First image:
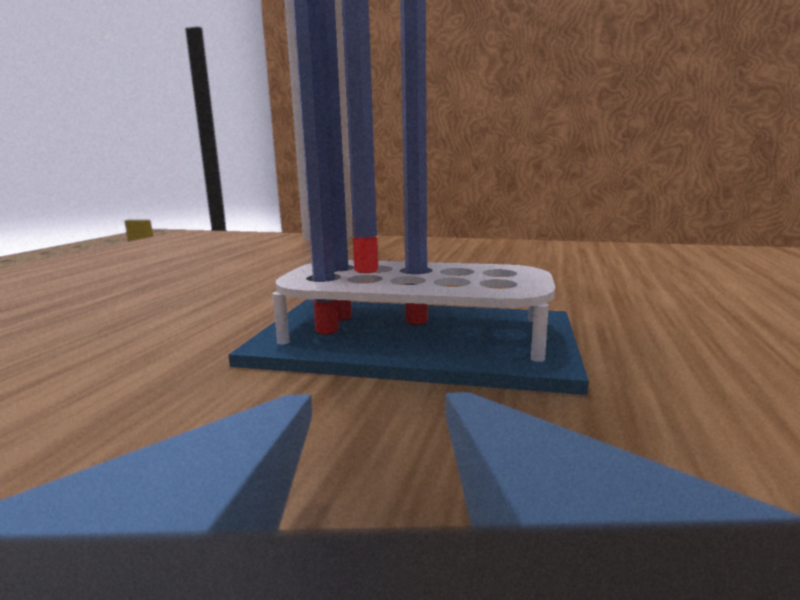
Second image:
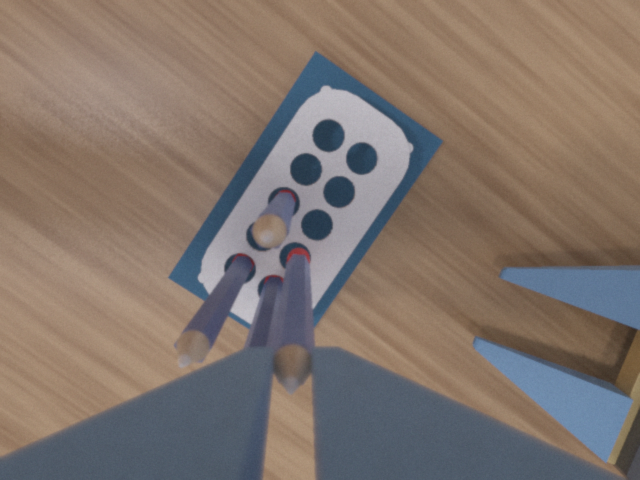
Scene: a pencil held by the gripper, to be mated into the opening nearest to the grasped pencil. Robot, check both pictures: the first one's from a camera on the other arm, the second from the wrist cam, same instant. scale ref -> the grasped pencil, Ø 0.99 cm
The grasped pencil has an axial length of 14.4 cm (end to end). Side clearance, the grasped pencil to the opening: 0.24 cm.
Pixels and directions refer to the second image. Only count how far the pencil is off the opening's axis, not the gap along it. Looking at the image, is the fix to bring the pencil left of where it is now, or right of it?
The fix is to bring it left.
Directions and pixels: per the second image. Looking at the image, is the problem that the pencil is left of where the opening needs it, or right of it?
It's right of it.
